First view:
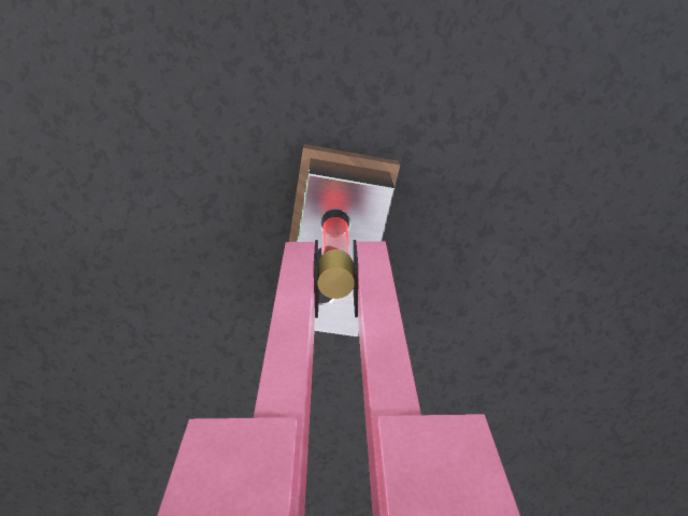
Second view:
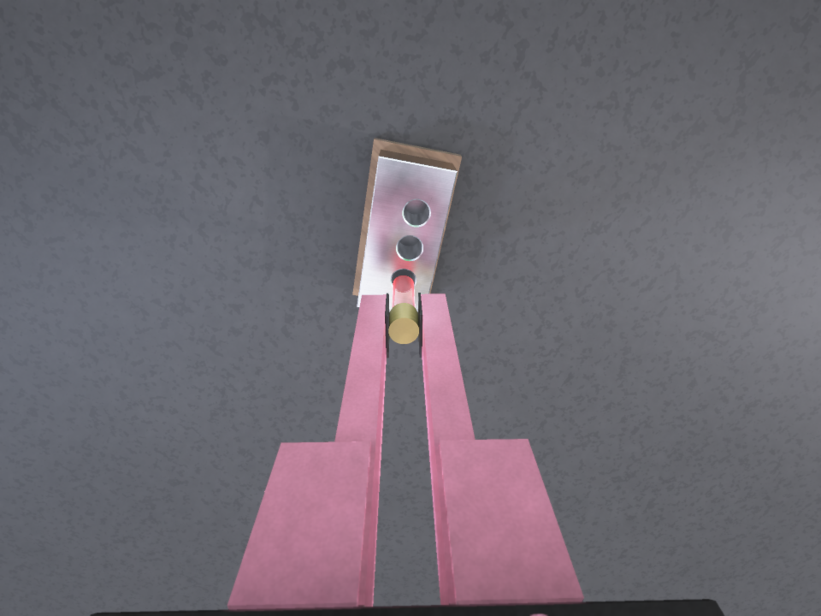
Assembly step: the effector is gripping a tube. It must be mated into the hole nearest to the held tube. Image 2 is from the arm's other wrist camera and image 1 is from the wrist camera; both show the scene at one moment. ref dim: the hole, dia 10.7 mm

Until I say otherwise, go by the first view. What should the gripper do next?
It's lined up and straight, so push it straight in.
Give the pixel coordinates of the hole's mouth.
x=335, y=223
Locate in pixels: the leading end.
x=335, y=227
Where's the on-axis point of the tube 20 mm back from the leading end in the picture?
x=335, y=252
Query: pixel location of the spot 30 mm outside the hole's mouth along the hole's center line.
x=335, y=261
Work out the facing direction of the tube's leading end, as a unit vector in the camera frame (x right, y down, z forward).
[-0.02, -0.47, 0.88]
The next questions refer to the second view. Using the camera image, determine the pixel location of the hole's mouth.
x=403, y=280
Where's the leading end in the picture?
x=403, y=283
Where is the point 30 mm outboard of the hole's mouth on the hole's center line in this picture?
x=403, y=313
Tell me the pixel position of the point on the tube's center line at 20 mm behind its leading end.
x=403, y=305
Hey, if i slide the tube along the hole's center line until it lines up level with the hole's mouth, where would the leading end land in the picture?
x=403, y=280
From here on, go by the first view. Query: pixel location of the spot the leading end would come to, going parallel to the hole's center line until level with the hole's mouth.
x=335, y=223
